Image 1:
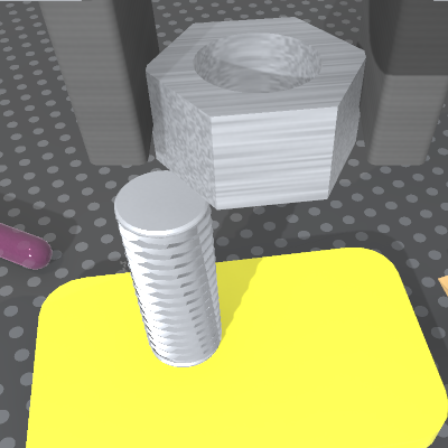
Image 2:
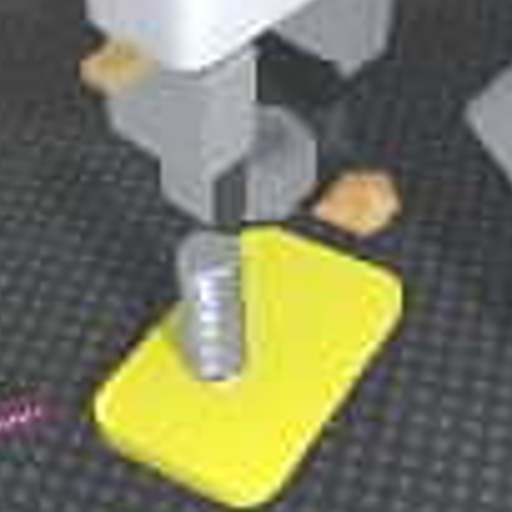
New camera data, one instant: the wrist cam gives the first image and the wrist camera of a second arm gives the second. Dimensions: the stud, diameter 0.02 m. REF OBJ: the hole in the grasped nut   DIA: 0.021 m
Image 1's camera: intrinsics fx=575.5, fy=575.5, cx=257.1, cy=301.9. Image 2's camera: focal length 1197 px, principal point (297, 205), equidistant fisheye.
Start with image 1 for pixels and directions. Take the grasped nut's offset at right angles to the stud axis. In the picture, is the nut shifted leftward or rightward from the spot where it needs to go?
It's shifted rightward.
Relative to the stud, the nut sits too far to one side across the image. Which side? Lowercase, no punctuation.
right
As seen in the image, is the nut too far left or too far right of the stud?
Too far right
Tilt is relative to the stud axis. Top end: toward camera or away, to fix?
toward
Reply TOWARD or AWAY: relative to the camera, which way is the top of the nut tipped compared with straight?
AWAY
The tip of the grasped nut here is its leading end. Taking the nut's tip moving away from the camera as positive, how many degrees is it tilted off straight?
-4°
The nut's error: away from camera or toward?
Toward the camera.
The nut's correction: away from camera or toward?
Away from the camera.
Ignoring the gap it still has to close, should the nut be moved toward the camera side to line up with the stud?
No
